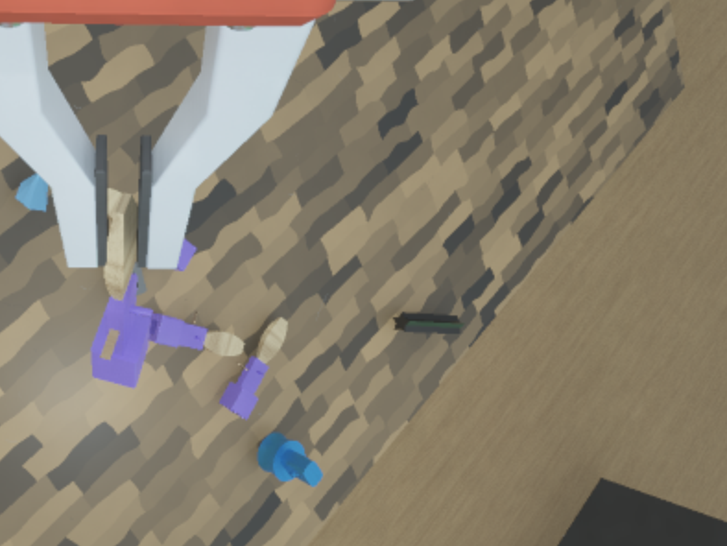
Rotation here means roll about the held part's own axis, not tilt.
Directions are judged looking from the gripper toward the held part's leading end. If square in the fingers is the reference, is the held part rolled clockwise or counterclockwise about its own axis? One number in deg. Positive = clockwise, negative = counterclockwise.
16
